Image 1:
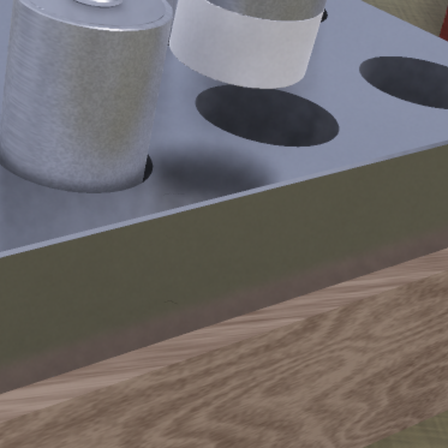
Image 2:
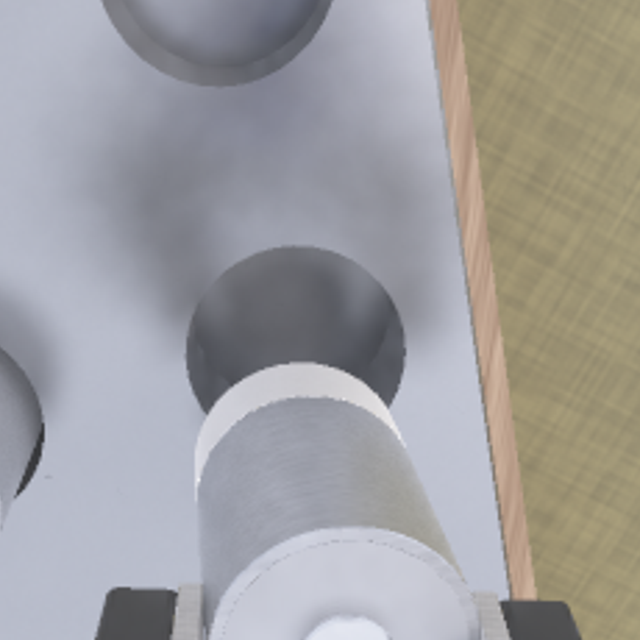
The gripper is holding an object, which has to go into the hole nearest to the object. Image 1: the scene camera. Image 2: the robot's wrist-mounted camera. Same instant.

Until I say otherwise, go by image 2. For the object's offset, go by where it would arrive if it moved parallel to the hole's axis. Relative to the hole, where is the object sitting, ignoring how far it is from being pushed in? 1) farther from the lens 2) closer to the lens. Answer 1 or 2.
1

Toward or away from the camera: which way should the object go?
Toward the camera

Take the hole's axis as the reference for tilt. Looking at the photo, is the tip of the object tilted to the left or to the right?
To the left.

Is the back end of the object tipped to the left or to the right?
right

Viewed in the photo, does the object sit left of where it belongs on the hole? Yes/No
Yes

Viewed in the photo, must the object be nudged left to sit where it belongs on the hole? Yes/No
No
